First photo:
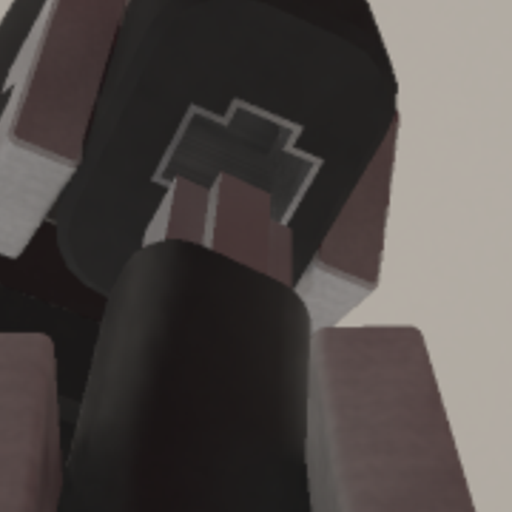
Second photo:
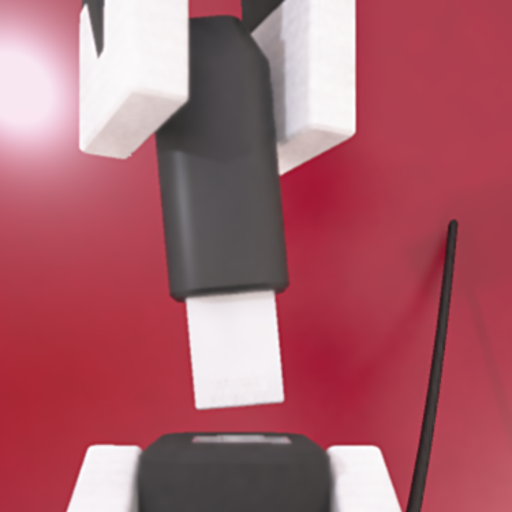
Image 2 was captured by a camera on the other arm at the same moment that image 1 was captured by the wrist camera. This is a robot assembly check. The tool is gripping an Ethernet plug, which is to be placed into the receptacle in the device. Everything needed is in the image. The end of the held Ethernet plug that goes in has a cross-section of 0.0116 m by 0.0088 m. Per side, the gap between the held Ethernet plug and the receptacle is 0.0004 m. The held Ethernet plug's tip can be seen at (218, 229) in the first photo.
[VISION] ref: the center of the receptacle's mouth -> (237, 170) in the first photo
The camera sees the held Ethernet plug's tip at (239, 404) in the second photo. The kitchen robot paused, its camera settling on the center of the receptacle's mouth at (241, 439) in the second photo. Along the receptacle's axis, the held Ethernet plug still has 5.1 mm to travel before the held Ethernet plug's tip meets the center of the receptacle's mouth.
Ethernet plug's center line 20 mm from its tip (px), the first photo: (204, 349)
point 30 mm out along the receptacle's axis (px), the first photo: (257, 354)
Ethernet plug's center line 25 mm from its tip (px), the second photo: (223, 222)
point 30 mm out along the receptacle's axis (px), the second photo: (241, 229)
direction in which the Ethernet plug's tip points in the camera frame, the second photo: [0.09, 1.00, 0.02]
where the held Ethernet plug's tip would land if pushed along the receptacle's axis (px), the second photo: (239, 442)
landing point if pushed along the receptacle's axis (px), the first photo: (216, 202)

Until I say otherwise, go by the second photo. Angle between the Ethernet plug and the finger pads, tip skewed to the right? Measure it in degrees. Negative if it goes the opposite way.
5

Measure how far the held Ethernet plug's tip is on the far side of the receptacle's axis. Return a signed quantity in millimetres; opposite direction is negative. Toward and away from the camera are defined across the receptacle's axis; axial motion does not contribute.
-3.9

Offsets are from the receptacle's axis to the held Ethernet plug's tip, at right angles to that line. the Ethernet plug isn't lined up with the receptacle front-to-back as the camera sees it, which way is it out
forward, toward the camera

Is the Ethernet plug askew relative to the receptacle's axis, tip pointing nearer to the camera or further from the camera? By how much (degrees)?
1° further

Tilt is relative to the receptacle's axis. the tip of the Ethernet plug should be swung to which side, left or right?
left

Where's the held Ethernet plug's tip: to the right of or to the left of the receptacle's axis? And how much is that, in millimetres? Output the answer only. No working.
0.2 mm left
